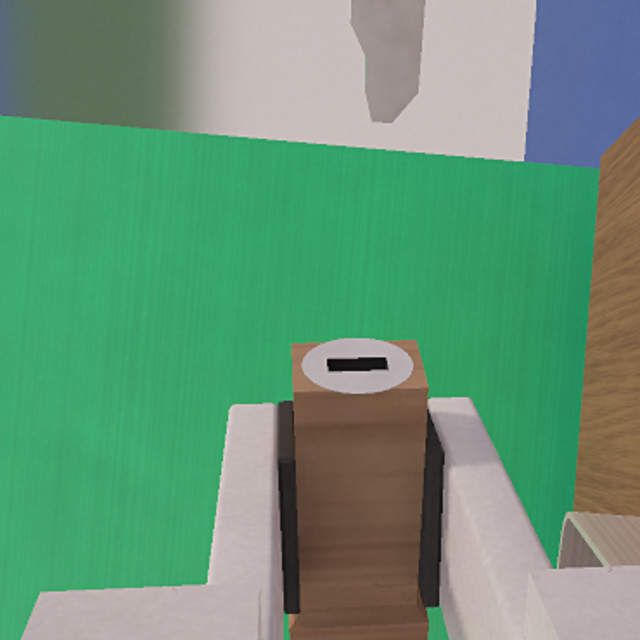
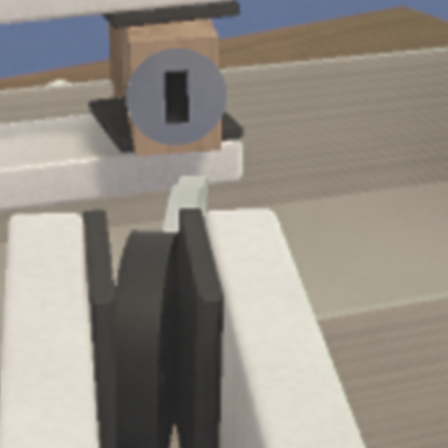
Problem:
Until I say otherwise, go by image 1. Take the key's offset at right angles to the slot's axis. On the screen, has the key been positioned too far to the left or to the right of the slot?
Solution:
It has been positioned too far to the right.

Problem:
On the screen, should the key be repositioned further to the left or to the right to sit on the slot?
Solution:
It should be repositioned further to the left.

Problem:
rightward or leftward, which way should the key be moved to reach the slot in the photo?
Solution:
leftward

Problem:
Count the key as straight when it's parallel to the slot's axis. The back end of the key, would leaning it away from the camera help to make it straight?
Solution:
Yes
